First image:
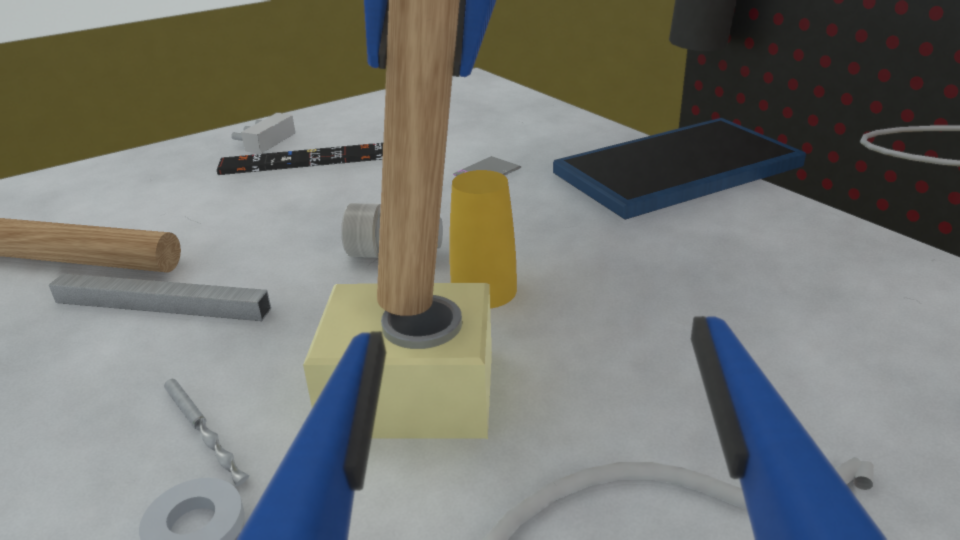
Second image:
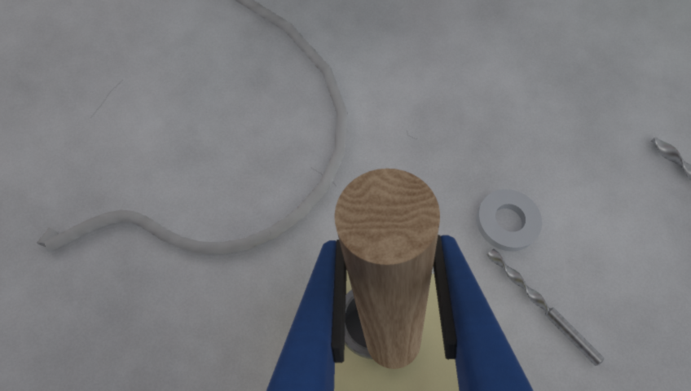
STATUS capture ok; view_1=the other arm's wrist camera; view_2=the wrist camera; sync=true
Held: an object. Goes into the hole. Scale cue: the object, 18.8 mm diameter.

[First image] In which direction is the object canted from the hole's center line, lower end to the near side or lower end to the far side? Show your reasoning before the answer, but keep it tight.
If it were straight, the object would be seen about 57° from end-on
It's seen about 55° from end-on
Its back end leans 57 - 55 = 2° to the near side, so its lower end points to the far side
=> Far side
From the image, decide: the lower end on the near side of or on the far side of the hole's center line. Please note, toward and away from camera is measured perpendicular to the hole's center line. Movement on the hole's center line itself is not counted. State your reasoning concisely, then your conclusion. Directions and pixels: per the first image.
The first image: lower end at (404, 299), hole at (421, 315)
The second image: lower end at (393, 340), hole at (374, 318)
Let g be the gap along the axis, d the offset away from the first image's camera, and s the offset to the right in the first image
s ≈ -5.0 mm
In the first image it looks 6.2 mm out along the axis: 0.82 g + 0.57 d + 0.01 s = 6.2
In the second image it looks -4.2 mm out along the axis: 0.26 g - 0.81 d - 0.52 s = -4.2
Solving: g = 1.5 mm, d = 8.9 mm
=> Far side
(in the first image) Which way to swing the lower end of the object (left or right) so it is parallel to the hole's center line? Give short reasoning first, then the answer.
Lower end at (404, 299)
50 mm back along its center line: (413, 164)
If it were straight, that would be at (390, 162)
The difference has a component of 23.3 px right
At about 3.3 px/mm, that's 23.3 / 3.3 = 7.1 mm
Its back end leans asin(7.1 / 50) = 8° that way, so its lower end points left
=> Right
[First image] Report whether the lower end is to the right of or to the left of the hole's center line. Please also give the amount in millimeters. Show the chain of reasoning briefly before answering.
Lower end at (404, 299), hole at (421, 315)
Gap along the axis ≈ 1.5 mm
Pushed straight in, it lands at (405, 302)
Its miss has a component of 14.9 px left
Scale that way ≈ 2.99 px/mm
Offset = 14.9 / 2.99 = 5.0 mm
=> Left, 5.0 mm
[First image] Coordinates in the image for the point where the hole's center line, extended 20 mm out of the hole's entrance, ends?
(416, 264)
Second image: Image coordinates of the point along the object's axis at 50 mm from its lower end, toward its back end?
(391, 301)
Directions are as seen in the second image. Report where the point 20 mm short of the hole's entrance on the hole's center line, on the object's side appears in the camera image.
(381, 303)
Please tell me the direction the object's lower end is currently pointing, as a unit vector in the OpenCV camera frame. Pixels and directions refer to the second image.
[0.09, 0.44, 0.89]
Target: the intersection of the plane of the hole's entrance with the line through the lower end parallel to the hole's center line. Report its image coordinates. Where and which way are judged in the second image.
(392, 341)
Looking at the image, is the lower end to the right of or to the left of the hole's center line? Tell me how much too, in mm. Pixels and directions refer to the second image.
Right, 6.2 mm
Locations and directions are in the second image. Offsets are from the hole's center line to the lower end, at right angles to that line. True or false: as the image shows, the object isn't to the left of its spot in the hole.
True
